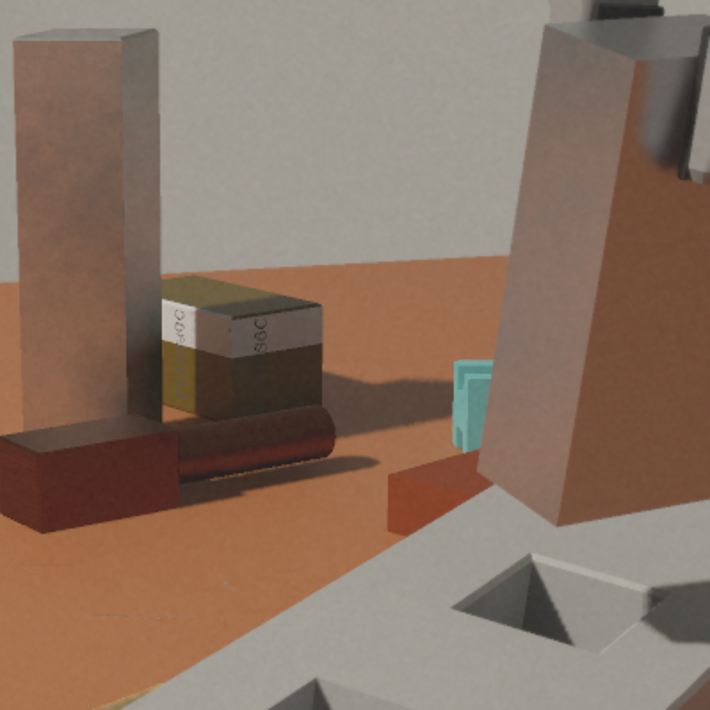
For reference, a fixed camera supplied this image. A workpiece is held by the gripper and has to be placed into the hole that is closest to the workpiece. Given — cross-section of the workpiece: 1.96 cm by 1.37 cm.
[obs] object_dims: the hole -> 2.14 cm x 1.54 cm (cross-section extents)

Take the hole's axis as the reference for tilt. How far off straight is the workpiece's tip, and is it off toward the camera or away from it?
6°, away from the camera
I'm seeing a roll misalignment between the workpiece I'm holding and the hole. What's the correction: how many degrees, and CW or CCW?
30° CCW
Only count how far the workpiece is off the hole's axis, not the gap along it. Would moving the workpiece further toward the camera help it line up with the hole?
No
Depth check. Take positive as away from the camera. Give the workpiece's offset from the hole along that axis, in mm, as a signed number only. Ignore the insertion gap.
-3.6
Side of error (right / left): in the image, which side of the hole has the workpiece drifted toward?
Right
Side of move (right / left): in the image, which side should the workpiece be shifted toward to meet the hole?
Left
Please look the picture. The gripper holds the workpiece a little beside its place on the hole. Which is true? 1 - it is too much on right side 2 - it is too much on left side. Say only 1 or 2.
1
